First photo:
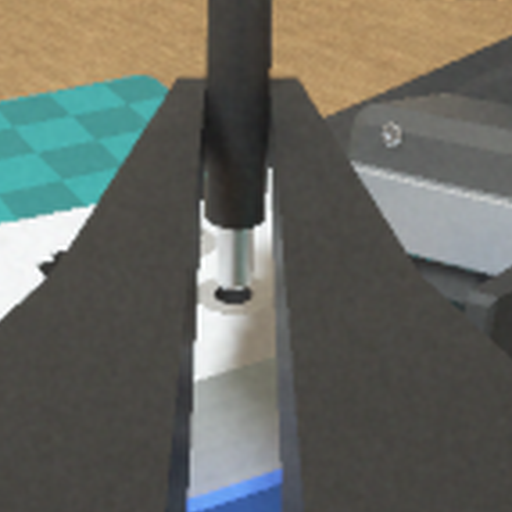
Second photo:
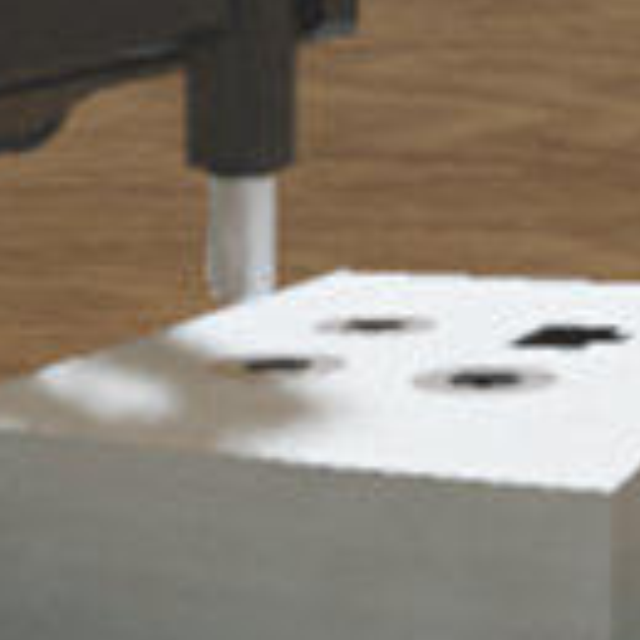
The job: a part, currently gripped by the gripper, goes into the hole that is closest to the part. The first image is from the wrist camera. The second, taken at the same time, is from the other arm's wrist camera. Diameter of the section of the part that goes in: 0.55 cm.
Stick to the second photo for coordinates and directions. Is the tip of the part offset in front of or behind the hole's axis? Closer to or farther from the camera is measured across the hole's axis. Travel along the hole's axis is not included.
behind
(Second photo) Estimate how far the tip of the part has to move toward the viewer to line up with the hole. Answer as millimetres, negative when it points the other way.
3.9
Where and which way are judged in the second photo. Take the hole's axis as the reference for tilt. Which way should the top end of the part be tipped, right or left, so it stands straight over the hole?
It should be tipped left.
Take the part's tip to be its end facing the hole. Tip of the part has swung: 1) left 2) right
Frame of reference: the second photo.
1
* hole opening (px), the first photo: (233, 294)
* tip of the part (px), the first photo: (234, 283)
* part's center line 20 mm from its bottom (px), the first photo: (236, 160)
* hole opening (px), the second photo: (277, 365)
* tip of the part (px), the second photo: (241, 297)
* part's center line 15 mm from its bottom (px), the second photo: (241, 114)
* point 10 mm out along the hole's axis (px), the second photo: (272, 241)
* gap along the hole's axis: 5.0 mm
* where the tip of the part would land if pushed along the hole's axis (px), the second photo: (244, 357)
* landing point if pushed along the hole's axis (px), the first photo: (234, 311)
